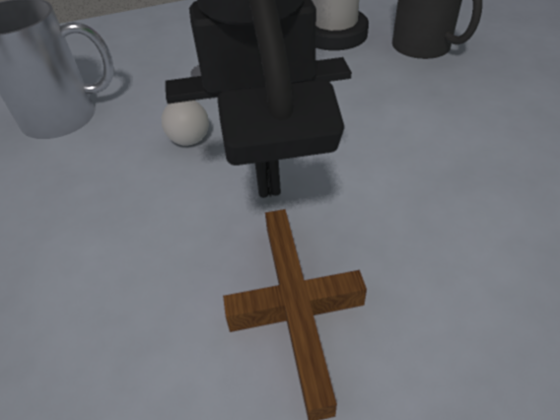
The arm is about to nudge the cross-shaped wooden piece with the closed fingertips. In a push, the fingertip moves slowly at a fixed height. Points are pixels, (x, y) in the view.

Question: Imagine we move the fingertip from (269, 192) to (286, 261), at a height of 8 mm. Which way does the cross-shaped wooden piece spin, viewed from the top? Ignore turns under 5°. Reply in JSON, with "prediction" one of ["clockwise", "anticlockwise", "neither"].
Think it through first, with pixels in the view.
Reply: In the view, it goes mostly down.
The center of mass is at (295, 300).
The push's line passes through the center of mass.
Pushing down, through the center of mass, slides it with almost no turn.
Answer: {"prediction": "neither"}
